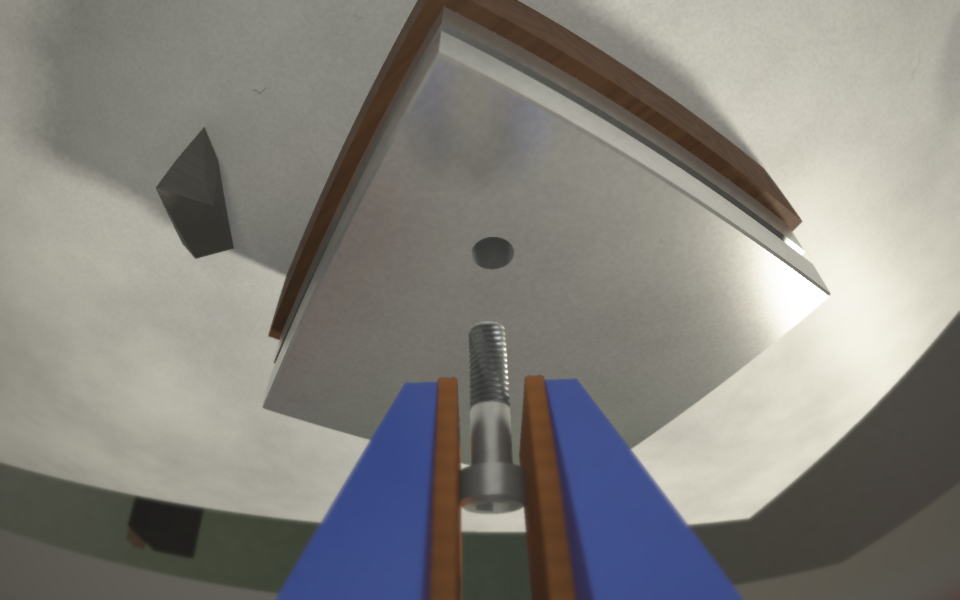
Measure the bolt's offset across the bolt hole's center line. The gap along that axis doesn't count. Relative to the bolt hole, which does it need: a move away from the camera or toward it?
away
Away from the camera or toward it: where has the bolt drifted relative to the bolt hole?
Toward it
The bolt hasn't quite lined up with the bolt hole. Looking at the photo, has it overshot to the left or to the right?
It has overshot to the left.
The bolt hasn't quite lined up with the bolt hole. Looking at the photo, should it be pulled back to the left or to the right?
It should be pulled back to the right.
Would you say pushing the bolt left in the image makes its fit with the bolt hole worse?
Yes
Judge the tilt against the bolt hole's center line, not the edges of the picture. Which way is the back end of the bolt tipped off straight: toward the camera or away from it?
The back end is tipped away from the camera.
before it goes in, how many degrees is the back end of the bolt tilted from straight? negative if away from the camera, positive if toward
-9°
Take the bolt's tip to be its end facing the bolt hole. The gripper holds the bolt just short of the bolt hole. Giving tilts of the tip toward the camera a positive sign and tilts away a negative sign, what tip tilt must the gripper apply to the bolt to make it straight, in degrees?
-9°
